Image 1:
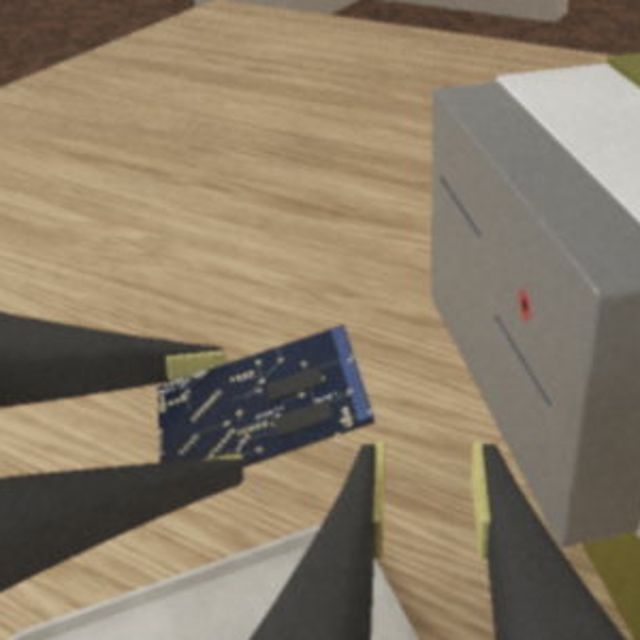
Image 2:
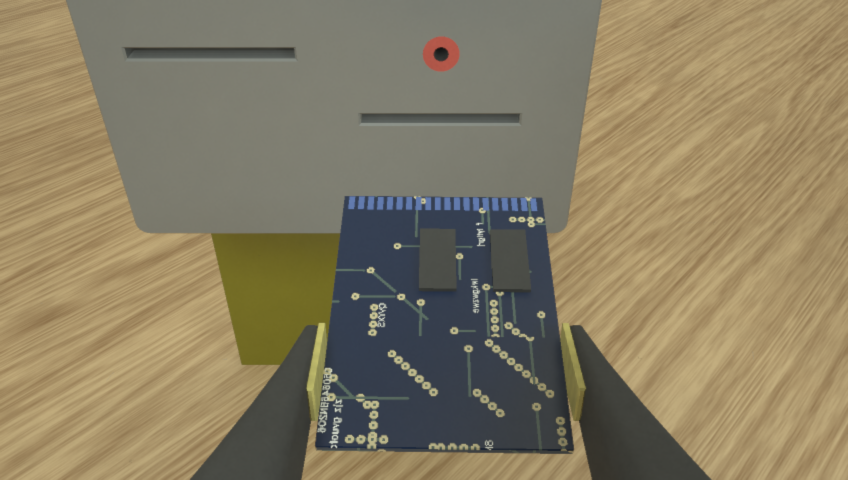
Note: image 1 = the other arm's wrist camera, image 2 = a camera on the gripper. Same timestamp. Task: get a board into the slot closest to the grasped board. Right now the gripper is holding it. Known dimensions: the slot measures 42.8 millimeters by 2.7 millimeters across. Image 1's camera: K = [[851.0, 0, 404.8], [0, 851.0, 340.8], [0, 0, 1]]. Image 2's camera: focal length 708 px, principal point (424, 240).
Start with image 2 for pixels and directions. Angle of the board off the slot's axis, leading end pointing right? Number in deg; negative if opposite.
+1
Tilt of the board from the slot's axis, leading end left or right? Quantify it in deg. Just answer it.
1° right
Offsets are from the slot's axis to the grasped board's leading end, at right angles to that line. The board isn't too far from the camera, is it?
No, it isn't.
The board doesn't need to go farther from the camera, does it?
Yes, it does.
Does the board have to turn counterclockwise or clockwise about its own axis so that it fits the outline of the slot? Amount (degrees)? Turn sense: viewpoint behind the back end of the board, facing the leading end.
0°
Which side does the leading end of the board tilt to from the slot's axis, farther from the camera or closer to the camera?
closer
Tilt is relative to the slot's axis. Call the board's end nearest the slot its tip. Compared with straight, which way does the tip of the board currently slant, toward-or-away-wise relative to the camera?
Toward the camera
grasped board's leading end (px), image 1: (358, 369)
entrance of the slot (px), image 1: (520, 359)
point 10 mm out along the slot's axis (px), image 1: (487, 365)
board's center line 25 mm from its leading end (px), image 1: (270, 400)
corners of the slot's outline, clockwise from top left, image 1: (495, 313), (550, 403), (549, 411), (494, 320)
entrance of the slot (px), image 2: (440, 119)
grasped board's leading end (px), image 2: (443, 198)
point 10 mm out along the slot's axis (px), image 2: (440, 138)
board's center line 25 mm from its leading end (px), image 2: (443, 294)
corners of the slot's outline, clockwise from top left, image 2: (360, 114), (520, 114), (519, 123), (360, 123)
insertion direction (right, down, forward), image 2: [0.00, -0.62, 0.79]
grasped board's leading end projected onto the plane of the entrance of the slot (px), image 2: (439, 98)
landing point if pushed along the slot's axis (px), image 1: (521, 341)
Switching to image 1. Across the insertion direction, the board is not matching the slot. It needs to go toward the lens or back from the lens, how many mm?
Back from the lens, 3.8 mm.
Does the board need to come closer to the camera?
No.
